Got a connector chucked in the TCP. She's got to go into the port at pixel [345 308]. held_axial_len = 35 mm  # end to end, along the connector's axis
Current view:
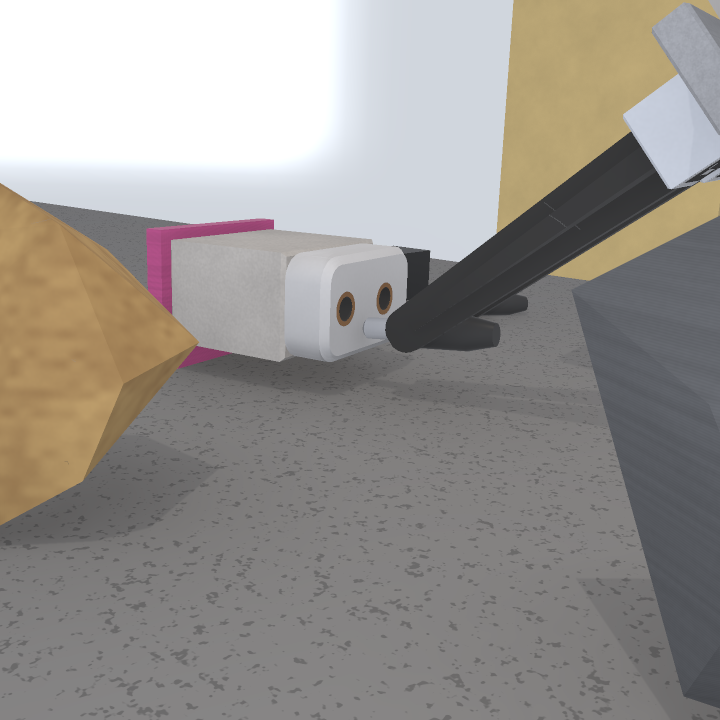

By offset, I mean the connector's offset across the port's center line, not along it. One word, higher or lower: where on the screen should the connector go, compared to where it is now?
higher
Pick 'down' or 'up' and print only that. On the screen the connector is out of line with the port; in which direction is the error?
down
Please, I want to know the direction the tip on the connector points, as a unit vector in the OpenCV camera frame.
[-0.88, -0.07, 0.48]
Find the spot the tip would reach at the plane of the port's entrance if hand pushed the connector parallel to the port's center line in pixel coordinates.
(362, 327)
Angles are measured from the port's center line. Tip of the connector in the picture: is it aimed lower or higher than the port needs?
lower
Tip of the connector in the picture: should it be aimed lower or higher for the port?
higher
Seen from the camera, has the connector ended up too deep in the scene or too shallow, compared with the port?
Too deep
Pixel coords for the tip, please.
(366, 327)
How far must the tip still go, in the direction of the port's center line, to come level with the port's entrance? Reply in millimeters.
1 mm
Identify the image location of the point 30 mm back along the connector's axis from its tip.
(475, 333)
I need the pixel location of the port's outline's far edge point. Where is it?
(352, 310)
